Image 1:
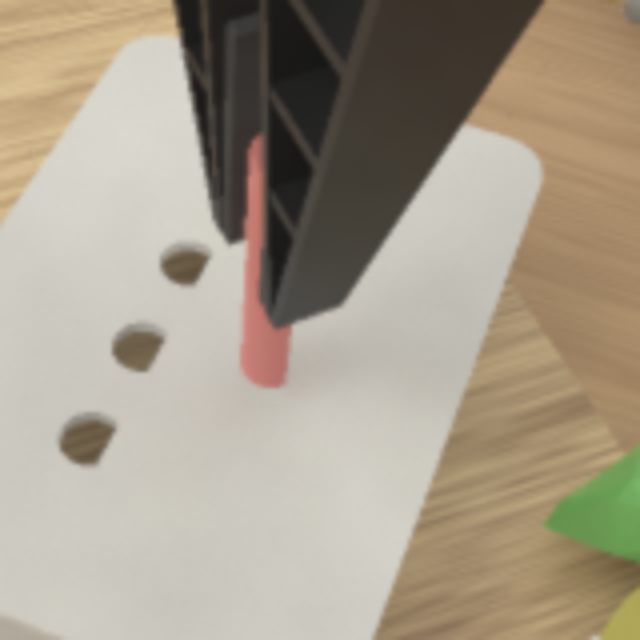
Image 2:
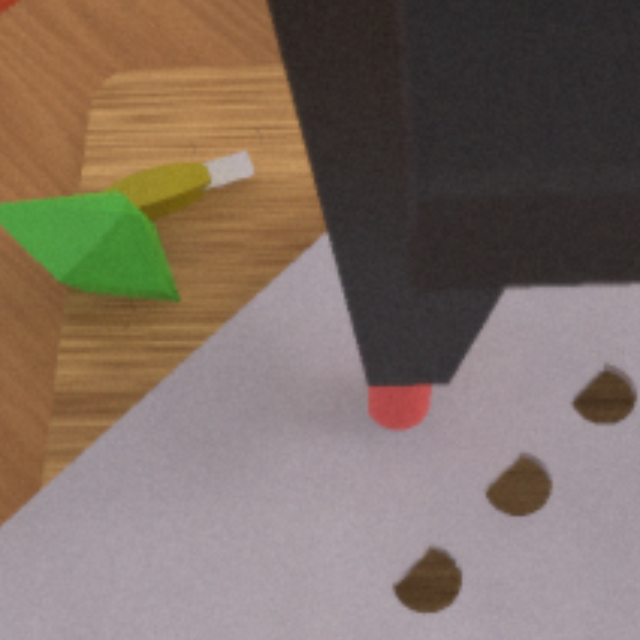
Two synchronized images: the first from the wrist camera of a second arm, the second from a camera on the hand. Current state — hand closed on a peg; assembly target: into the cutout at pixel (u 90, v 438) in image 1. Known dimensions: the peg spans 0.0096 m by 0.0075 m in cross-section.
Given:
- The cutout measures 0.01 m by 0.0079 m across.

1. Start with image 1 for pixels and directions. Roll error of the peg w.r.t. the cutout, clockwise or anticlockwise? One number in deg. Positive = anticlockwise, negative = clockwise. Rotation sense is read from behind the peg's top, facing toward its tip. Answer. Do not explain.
16
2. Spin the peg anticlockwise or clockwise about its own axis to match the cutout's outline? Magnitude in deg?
16° clockwise
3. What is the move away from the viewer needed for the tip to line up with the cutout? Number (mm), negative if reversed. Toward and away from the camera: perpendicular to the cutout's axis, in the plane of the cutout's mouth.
-13
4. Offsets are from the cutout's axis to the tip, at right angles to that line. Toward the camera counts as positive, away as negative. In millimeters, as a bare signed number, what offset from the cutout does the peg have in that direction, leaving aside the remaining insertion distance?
-13
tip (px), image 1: (270, 363)
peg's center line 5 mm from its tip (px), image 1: (271, 345)
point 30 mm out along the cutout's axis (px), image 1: (79, 317)
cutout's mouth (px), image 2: (603, 393)
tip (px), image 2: (397, 401)
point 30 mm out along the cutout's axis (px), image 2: (629, 300)
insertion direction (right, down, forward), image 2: [0.05, 0.45, 0.89]
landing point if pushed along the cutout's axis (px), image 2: (398, 408)
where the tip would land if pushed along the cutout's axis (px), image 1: (269, 373)
